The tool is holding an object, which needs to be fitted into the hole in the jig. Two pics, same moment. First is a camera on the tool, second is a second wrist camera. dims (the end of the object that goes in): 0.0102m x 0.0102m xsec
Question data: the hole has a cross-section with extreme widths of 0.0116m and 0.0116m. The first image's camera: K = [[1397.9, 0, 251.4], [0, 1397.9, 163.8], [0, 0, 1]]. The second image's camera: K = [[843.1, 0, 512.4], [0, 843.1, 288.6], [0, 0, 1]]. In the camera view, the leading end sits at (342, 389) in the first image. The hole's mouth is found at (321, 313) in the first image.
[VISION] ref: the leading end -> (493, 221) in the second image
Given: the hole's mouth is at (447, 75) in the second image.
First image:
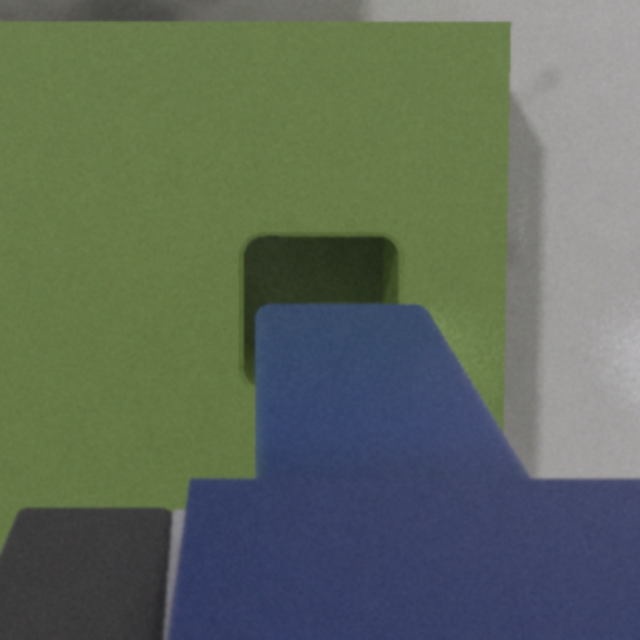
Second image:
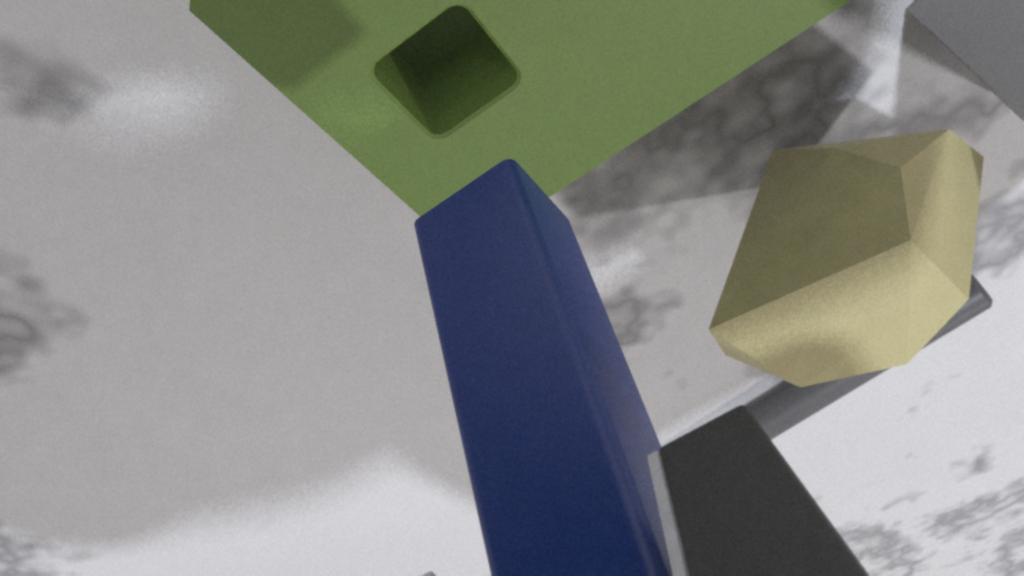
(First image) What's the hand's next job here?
It's lined up and straight, so push it straight in.
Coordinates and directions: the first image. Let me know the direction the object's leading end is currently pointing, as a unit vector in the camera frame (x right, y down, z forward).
[0.00, -0.10, 1.00]
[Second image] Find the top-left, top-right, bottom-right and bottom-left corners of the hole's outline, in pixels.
(367, 70), (460, 0), (523, 80), (436, 141)
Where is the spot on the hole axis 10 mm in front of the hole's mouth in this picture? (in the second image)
(465, 132)
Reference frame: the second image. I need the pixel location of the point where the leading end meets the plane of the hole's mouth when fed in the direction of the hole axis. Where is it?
(448, 77)
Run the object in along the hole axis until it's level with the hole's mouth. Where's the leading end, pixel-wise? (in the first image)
(322, 310)
